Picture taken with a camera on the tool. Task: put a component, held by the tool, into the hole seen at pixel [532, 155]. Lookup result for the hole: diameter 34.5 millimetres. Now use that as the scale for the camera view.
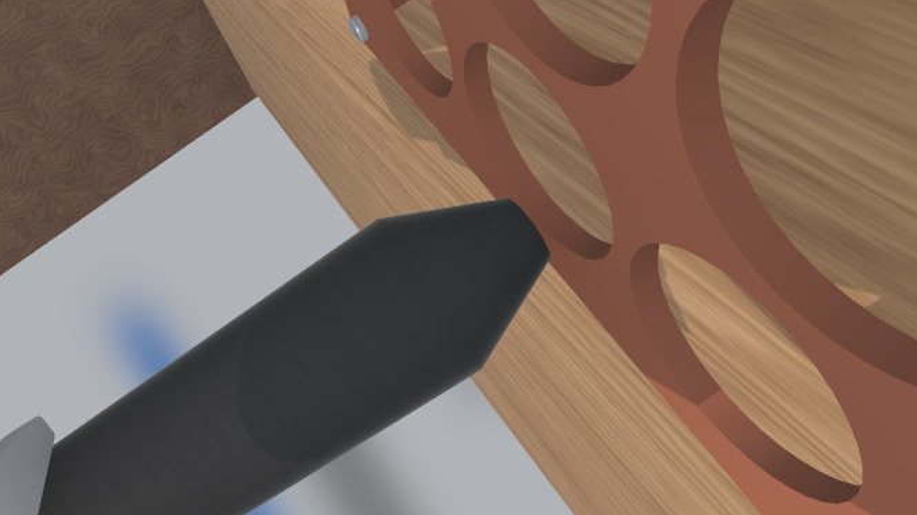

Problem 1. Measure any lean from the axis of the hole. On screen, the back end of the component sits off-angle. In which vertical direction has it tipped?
Down
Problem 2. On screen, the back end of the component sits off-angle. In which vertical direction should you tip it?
Up
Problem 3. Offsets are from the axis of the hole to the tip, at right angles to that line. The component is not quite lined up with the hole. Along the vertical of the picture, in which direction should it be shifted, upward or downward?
Upward
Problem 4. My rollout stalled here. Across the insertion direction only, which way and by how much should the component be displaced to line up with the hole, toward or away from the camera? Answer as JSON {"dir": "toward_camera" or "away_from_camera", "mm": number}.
{"dir": "toward_camera", "mm": 14.0}
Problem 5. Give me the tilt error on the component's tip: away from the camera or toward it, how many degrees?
Toward the camera, 4°
